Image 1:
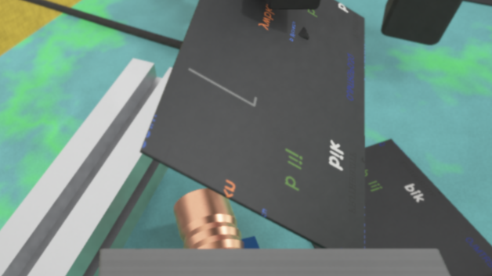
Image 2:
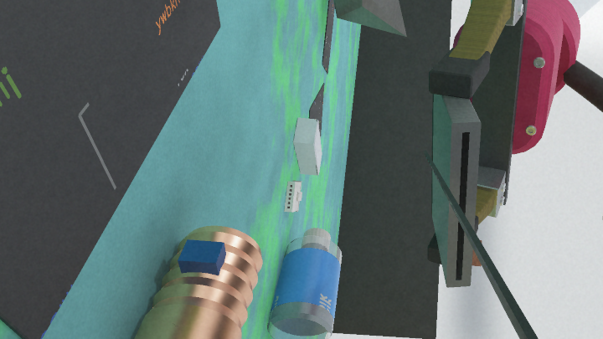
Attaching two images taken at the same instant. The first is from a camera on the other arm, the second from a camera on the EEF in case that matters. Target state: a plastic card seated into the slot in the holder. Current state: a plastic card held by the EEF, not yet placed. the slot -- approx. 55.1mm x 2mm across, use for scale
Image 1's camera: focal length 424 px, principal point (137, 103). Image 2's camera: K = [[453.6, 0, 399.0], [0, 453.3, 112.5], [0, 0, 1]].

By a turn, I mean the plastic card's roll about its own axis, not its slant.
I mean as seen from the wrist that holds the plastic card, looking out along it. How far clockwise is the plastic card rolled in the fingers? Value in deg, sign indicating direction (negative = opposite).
-27
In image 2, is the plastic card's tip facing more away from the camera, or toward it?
Away
